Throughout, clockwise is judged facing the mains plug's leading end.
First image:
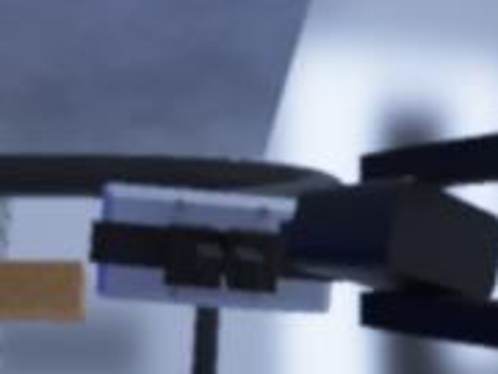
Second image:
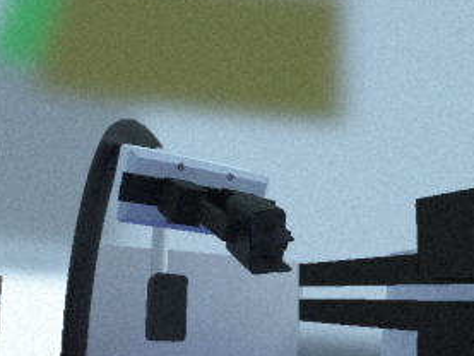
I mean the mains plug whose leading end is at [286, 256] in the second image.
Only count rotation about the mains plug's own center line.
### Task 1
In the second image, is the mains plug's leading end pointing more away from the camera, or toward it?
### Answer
Toward
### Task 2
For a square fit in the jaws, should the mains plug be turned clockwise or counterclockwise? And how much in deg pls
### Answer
14.4° clockwise
